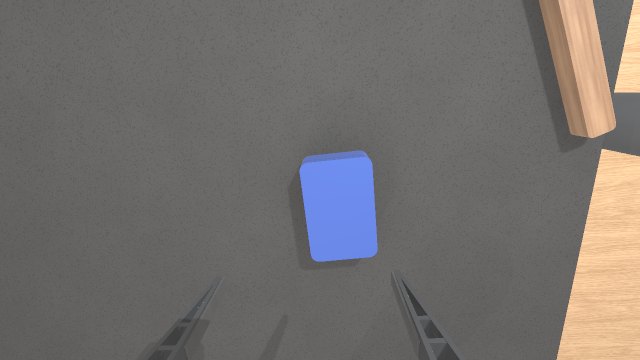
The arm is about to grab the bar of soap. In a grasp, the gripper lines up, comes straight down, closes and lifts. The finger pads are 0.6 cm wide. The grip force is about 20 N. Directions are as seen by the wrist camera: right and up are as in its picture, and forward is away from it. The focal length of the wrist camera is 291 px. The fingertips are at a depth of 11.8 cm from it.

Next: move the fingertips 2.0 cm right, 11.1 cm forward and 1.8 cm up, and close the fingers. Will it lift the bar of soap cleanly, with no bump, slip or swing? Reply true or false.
true
